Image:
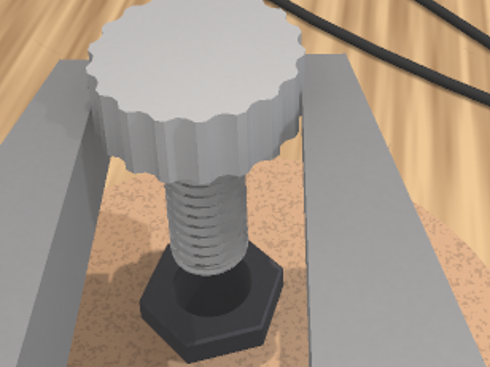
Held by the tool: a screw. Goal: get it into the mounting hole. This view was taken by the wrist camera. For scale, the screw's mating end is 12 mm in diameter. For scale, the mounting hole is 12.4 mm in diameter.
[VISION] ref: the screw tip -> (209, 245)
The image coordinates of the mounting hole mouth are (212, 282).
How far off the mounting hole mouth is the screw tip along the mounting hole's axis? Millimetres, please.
8.1 mm
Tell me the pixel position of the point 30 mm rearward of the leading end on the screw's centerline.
(199, 88)
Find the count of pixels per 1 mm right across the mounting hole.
6.5
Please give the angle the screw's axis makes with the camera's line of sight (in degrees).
42 deg
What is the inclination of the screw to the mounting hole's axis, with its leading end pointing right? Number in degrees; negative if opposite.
0
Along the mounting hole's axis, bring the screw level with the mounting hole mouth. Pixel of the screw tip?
(212, 282)
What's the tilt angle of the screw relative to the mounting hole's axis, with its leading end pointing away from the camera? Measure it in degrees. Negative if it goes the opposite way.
0
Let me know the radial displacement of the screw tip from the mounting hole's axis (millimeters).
0.1 mm
